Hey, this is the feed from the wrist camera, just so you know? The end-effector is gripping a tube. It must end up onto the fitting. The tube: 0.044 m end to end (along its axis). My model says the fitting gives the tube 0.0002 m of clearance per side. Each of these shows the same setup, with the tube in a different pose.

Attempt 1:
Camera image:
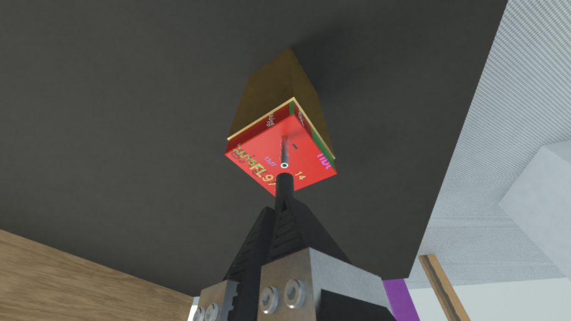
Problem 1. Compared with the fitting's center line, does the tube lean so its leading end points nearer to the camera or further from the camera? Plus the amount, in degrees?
0°
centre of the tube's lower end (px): [284, 178]
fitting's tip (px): [284, 165]

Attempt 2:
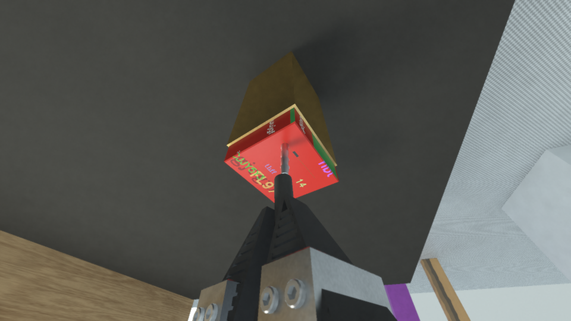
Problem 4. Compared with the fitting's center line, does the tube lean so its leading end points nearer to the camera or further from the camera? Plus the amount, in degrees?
2° further
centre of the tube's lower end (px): [283, 179]
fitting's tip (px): [284, 174]

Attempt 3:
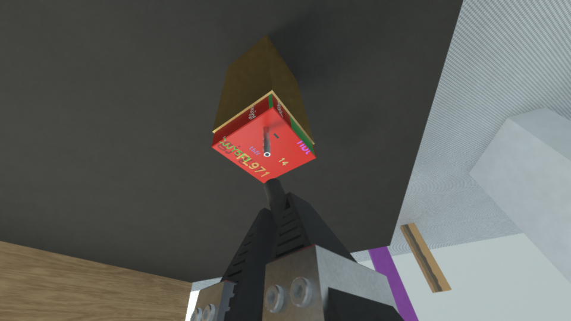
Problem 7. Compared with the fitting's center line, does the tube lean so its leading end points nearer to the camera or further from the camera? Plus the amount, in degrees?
14° further
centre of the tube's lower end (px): [272, 184]
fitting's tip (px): [267, 154]

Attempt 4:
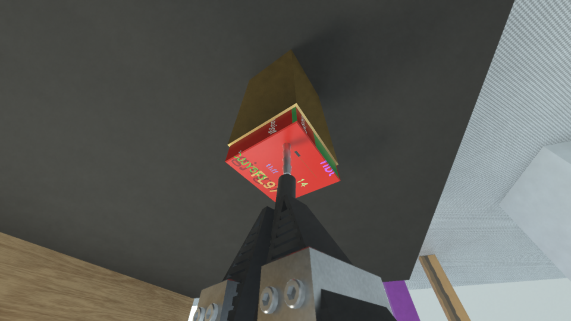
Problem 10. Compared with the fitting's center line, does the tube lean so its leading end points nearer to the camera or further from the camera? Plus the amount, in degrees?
5° further
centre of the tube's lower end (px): [287, 180]
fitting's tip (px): [287, 175]

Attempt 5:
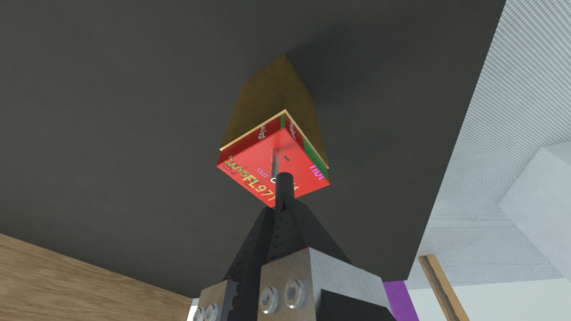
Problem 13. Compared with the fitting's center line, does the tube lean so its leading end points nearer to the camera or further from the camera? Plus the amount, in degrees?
1° nearer
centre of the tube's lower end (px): [284, 177]
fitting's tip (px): [274, 180]

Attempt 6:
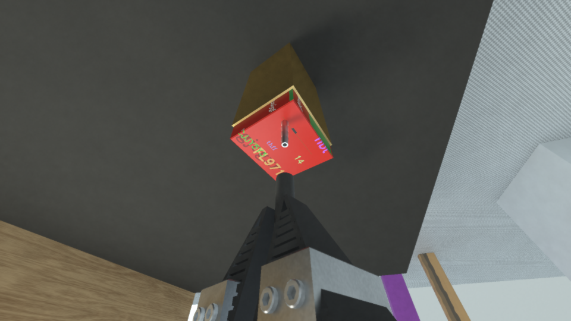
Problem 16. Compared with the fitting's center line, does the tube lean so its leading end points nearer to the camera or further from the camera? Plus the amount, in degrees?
0°
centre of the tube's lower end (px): [284, 177]
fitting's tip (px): [284, 144]

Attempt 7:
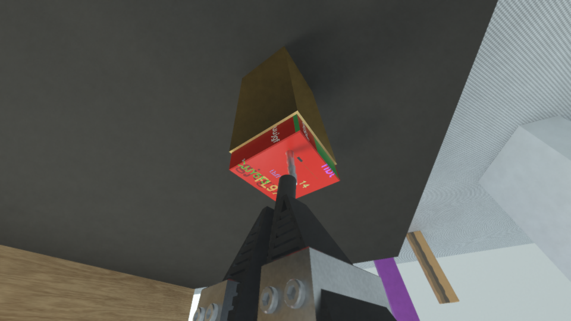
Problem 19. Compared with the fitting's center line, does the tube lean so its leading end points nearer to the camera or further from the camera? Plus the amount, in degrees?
10° further
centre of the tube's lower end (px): [287, 180]
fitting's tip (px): [293, 183]

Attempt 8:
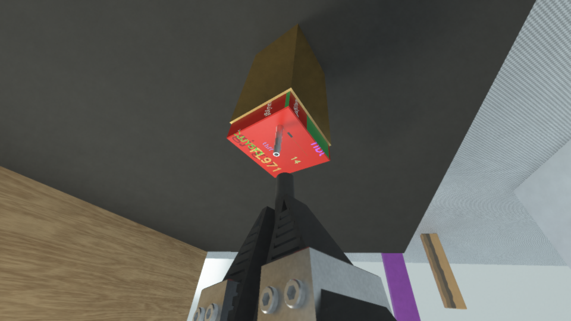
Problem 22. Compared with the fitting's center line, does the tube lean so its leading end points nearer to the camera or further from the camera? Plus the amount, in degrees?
9° further
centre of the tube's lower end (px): [284, 177]
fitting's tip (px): [276, 154]
